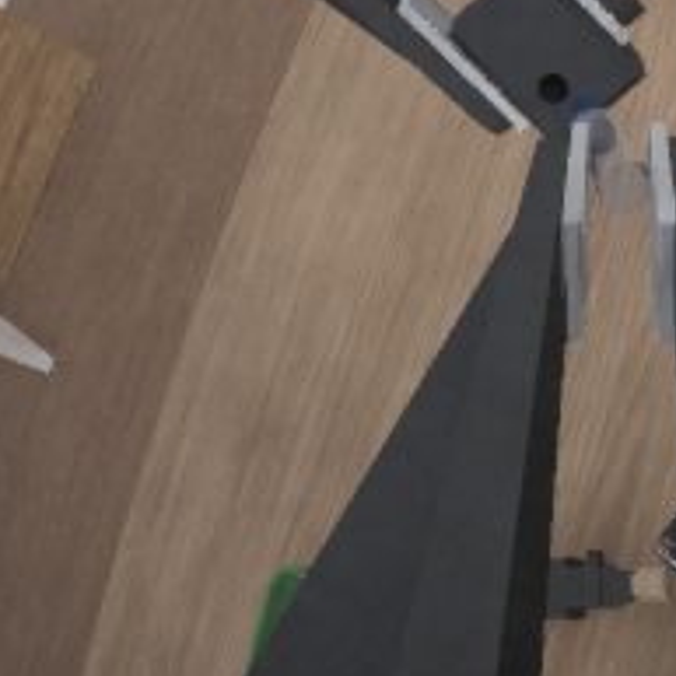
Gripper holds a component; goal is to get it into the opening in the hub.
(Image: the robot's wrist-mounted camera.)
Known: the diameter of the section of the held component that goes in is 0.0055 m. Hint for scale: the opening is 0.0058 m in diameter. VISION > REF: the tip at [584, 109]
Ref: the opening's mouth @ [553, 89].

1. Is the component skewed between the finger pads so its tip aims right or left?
Left
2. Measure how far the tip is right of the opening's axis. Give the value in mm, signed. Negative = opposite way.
5
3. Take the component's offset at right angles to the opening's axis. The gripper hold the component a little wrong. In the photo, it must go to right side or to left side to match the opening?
Left side
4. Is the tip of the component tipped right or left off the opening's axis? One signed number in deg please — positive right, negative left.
-7
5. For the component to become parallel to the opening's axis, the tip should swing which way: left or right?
Right
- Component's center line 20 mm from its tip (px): [607, 153]
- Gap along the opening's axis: 11 mm
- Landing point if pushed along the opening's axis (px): [582, 88]
